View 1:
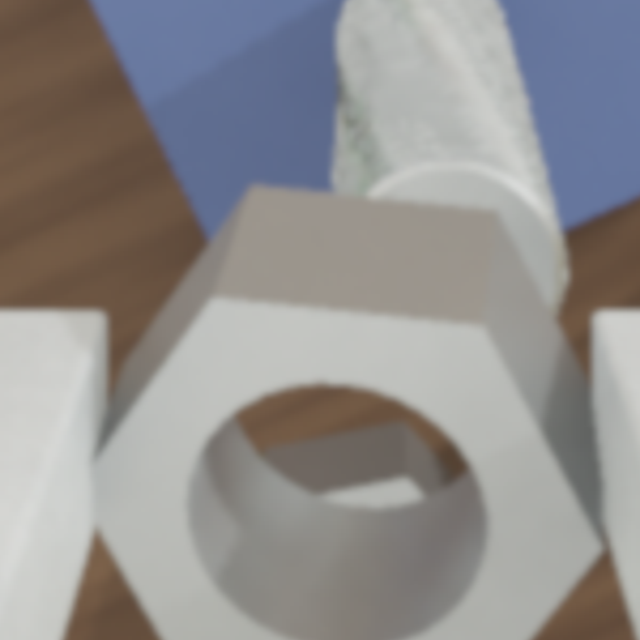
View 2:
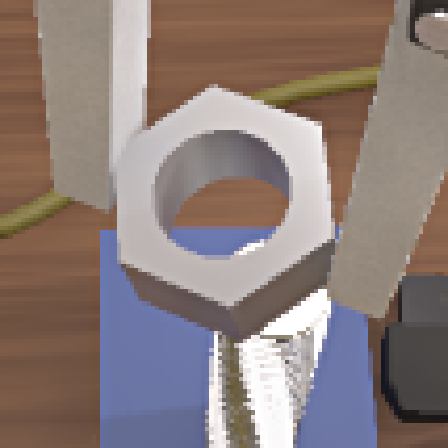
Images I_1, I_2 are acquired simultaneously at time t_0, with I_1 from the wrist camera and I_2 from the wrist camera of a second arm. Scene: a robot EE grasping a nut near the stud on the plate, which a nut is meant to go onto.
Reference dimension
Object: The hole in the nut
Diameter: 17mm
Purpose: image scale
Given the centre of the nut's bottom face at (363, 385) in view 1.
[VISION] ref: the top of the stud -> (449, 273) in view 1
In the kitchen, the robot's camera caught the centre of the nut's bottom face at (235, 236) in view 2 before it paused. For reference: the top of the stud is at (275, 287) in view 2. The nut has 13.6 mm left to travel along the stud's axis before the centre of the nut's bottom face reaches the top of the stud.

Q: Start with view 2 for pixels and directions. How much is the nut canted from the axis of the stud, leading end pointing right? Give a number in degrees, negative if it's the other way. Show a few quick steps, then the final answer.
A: Leading end at (235, 236)
10 mm back along its center line: (225, 204)
If it were straight, that would be at (238, 197)
The difference has a component of 12.6 px left
At about 8.16 px/mm, that's 12.6 / 8.16 = 1.5 mm
Its rear end leans asin(1.5 / 10) = 9° that way, so its leading end points right
Answer: 9

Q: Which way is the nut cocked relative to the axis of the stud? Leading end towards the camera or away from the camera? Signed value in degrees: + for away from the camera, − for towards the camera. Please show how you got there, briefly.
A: Leading end at (235, 236)
10 mm back along its center line: (225, 204)
If it were straight, that would be at (238, 197)
The difference has a component of 7.9 px towards the camera
At about 7.08 px/mm, that's 7.9 / 7.08 = 1.1 mm
Its rear end leans asin(1.1 / 10) = 6° that way, so its leading end points away from the camera
Answer: 6

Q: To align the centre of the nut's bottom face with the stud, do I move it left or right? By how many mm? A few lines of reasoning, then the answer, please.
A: Leading end at (235, 236), stud at (275, 287)
Gap along the axis ≈ 13.6 mm
Pushed straight on, it lands at (230, 283)
Its miss has a component of 45.1 px left
Scale that way ≈ 7.29 px/mm
Offset = 45.1 / 7.29 = 6.2 mm
Answer: right, 6.2 mm
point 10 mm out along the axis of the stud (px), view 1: (456, 330)
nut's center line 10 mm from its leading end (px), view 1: (343, 480)
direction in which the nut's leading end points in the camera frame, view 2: [0.20, 0.42, 0.88]
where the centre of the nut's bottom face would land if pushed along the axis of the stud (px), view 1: (362, 302)

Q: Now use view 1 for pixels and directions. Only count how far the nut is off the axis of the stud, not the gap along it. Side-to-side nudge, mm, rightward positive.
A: 6.0 mm

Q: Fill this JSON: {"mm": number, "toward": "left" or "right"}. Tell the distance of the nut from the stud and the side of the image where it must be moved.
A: {"mm": 6.0, "toward": "right"}

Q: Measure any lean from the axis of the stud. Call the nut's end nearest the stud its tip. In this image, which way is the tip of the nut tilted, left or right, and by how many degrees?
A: Right, 7 degrees

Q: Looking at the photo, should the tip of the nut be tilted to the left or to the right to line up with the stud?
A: To the left.
